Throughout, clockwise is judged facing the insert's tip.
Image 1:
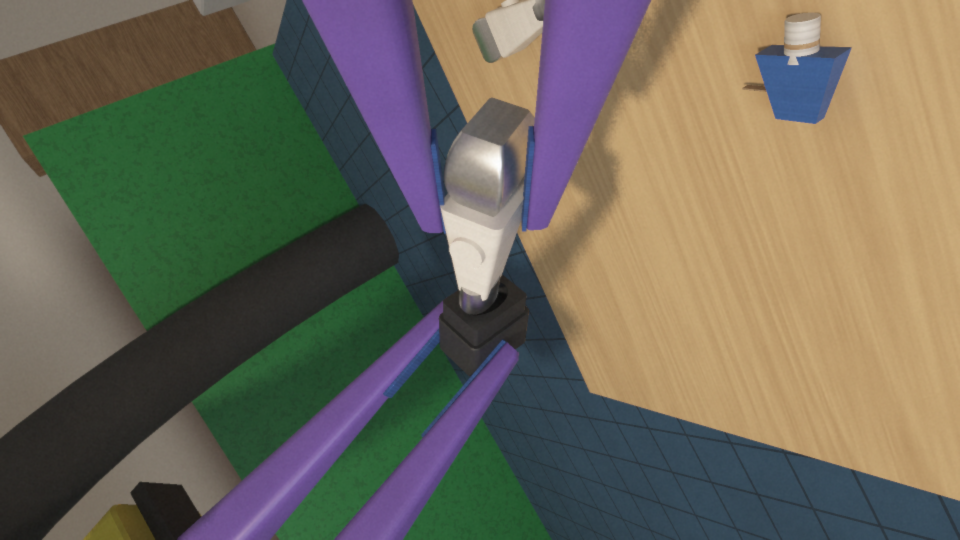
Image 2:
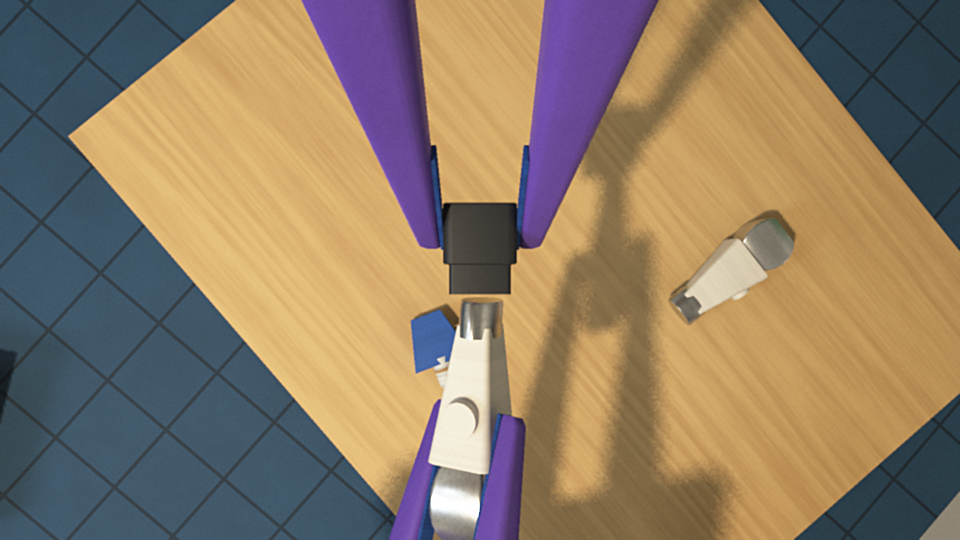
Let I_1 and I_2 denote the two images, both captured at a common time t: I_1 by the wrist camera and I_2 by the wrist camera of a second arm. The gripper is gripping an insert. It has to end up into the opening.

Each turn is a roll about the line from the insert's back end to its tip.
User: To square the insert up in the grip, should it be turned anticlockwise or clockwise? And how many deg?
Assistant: 26.8° clockwise
